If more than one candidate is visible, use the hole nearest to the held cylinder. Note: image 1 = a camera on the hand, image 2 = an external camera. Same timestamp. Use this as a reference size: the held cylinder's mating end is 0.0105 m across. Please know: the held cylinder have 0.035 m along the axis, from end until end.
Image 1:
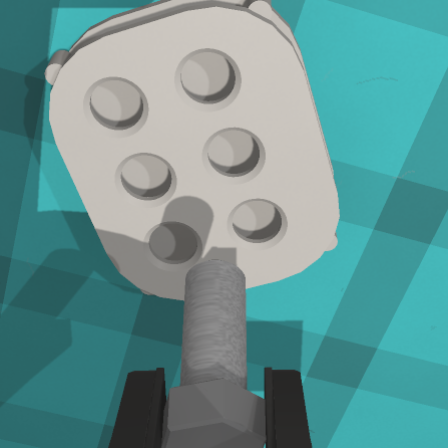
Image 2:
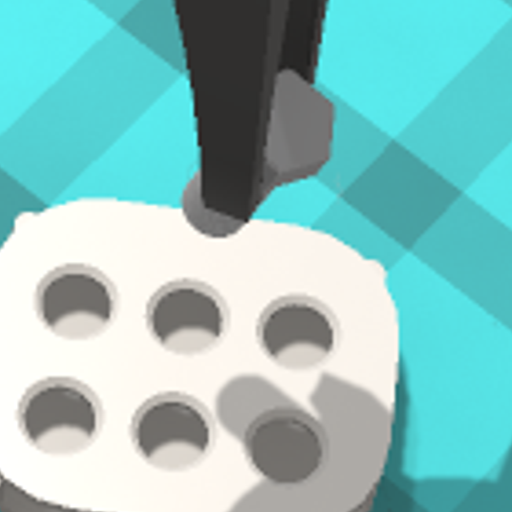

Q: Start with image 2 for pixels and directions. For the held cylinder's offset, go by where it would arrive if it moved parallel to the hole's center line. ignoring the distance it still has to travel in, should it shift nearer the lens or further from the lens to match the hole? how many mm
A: further from the lens, 3.1 mm
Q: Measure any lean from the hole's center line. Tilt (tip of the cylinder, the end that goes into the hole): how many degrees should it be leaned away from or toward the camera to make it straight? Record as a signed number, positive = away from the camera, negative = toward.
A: -3°
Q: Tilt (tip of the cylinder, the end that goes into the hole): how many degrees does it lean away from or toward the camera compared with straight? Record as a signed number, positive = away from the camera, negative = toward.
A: 3°
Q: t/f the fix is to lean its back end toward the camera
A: false
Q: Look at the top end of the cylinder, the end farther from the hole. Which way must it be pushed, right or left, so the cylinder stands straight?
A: Left
